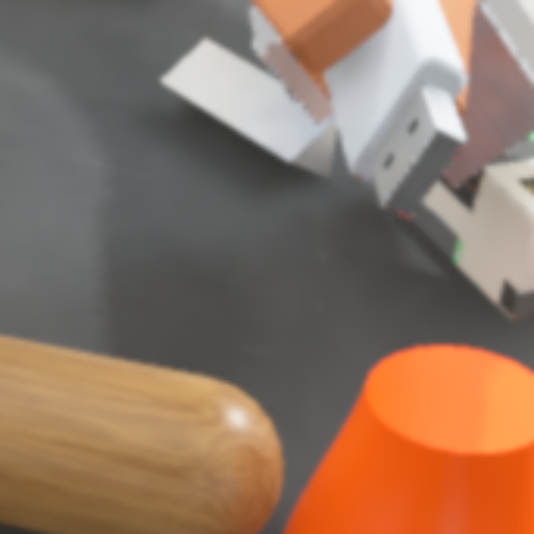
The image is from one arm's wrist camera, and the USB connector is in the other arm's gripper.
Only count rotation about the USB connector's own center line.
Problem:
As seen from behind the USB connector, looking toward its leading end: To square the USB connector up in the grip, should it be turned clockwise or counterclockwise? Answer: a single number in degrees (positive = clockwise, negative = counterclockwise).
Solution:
-22.8

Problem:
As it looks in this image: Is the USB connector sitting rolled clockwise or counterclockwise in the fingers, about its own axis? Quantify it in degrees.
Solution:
counterclockwise, 22.8°
